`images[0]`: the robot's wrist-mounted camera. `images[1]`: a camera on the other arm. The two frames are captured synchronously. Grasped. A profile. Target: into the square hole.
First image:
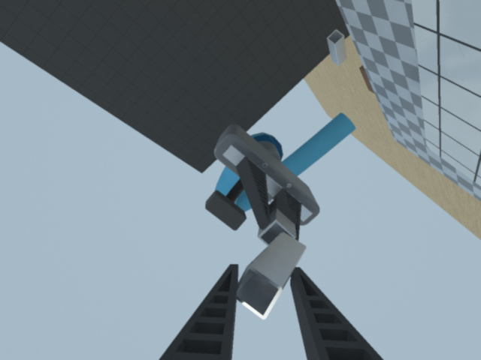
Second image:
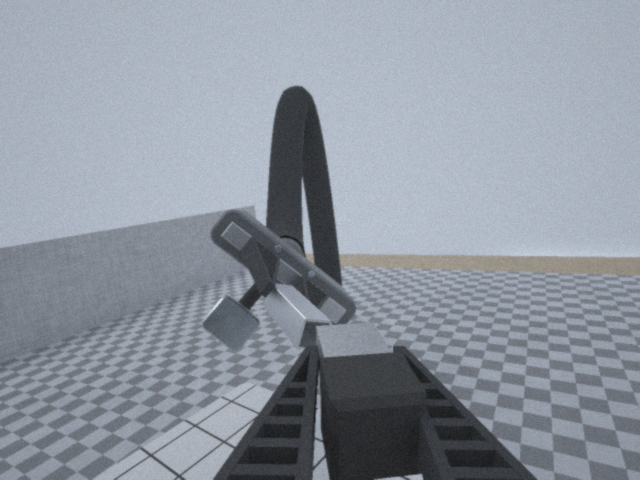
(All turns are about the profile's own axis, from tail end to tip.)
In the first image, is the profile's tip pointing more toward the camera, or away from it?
Away

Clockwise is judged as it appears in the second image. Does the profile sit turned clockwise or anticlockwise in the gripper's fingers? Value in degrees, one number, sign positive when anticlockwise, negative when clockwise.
25

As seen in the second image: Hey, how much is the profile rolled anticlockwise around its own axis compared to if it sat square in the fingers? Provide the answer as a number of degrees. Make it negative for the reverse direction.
25
